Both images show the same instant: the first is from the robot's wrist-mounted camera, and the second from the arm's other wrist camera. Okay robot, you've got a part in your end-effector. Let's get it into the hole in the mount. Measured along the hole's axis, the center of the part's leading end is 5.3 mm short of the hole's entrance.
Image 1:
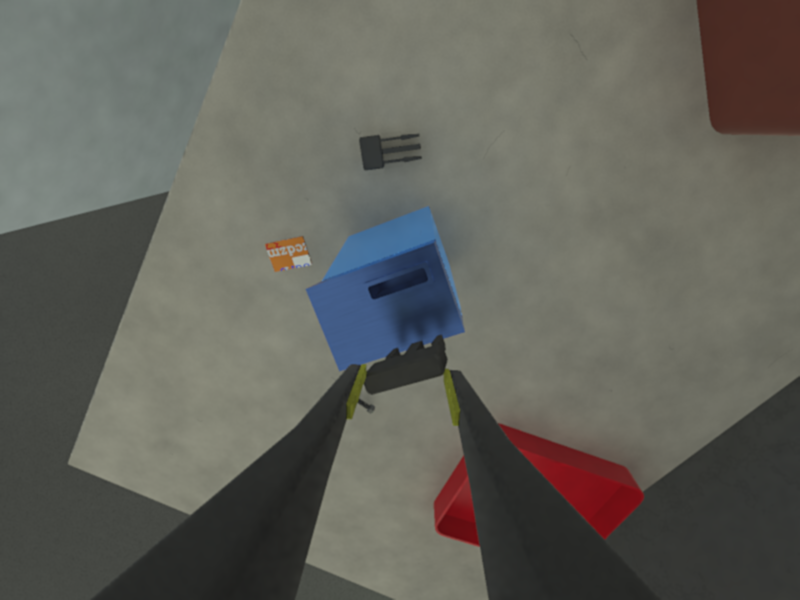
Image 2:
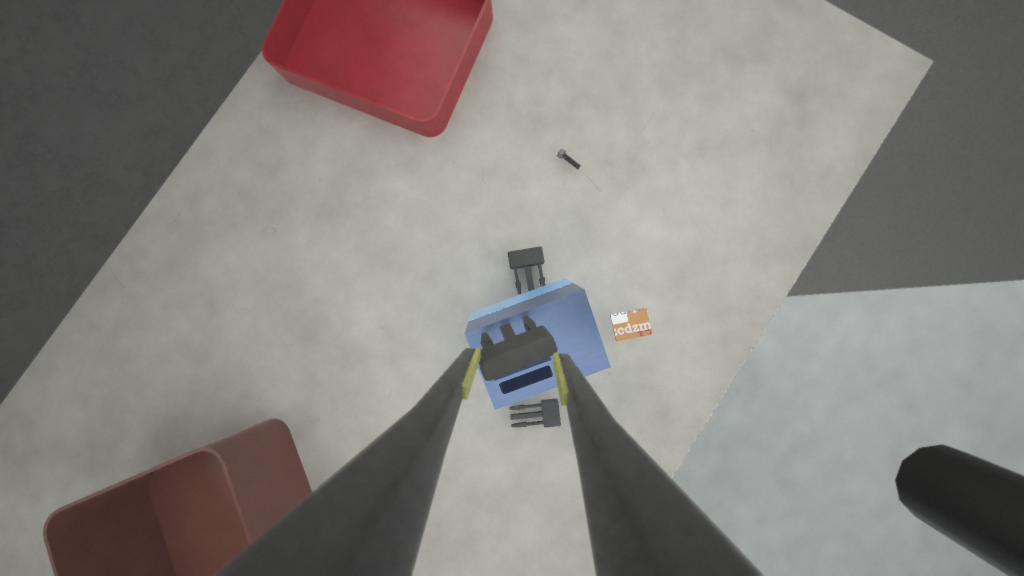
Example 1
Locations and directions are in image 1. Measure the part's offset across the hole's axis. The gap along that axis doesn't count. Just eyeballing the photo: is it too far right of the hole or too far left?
It's too far right.
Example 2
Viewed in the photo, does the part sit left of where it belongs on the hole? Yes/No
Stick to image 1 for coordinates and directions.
No
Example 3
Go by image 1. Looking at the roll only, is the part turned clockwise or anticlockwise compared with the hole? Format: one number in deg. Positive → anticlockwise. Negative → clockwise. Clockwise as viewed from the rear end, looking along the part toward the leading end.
0
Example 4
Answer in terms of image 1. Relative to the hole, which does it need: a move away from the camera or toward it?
toward
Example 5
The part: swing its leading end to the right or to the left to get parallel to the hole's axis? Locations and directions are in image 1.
left
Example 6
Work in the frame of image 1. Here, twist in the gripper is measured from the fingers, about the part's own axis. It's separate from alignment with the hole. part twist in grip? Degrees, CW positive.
-23°
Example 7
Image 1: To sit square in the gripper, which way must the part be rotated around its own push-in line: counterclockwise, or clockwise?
It must be rotated clockwise, by 23 degrees.
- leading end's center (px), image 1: x=418, y=347
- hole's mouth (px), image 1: x=397, y=284
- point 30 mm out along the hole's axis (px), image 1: x=388, y=297
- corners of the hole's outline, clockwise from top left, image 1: x=367, y=287, x=424, y=267, x=429, y=280, x=372, y=300
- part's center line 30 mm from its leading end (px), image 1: x=406, y=368
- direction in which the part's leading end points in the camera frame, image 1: [0.21, -0.15, 0.96]
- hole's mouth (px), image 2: x=526, y=379
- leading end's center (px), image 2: x=506, y=329
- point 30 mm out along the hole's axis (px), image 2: x=532, y=406
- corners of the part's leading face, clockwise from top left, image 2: x=481, y=333, x=527, y=315, x=530, y=325, x=485, y=343
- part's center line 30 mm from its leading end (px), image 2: x=516, y=351
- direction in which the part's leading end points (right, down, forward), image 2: [-0.15, -0.19, 0.97]
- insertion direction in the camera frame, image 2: [-0.05, -0.14, 0.99]
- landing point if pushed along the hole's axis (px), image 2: x=505, y=326
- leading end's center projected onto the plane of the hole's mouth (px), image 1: x=419, y=343
